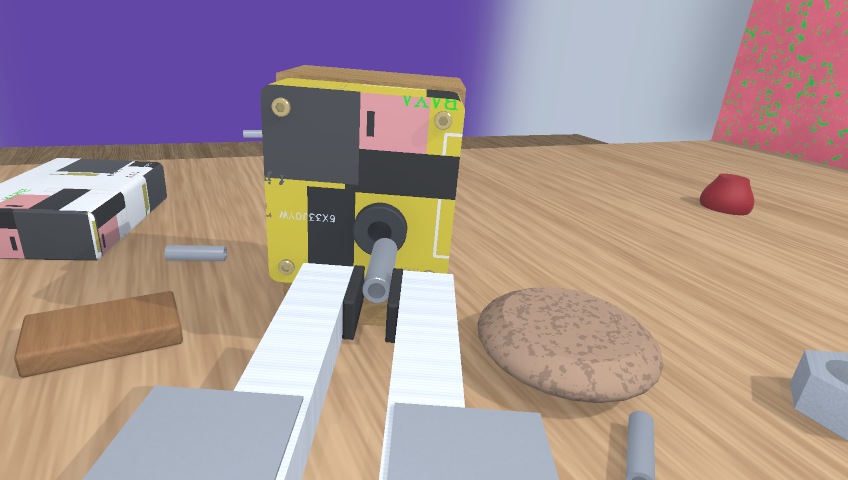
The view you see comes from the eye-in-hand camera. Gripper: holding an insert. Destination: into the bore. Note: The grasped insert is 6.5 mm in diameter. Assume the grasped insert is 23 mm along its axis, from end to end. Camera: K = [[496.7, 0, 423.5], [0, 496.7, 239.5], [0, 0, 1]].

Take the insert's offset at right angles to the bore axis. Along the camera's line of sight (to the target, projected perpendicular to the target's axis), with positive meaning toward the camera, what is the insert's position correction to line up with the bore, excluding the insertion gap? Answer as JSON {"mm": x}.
{"mm": 1}
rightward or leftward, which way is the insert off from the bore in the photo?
rightward
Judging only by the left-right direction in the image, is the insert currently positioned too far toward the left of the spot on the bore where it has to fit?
No
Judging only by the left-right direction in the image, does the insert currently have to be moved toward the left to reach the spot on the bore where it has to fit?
Yes
